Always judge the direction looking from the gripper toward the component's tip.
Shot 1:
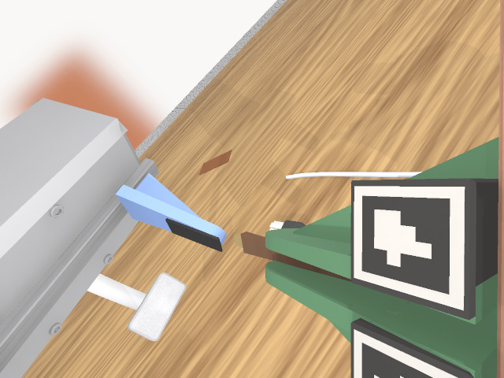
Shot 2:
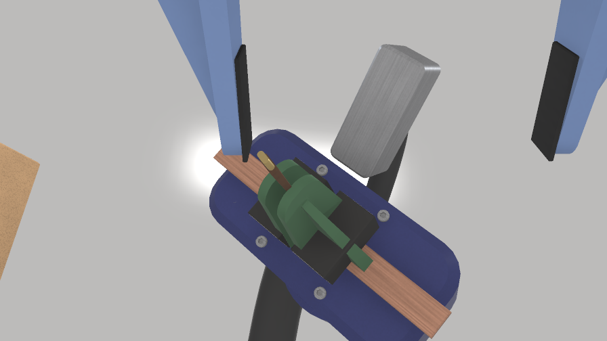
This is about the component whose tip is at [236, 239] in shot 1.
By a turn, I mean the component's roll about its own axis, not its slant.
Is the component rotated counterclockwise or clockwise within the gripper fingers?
counterclockwise
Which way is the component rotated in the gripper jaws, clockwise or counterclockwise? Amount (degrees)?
counterclockwise, 12°
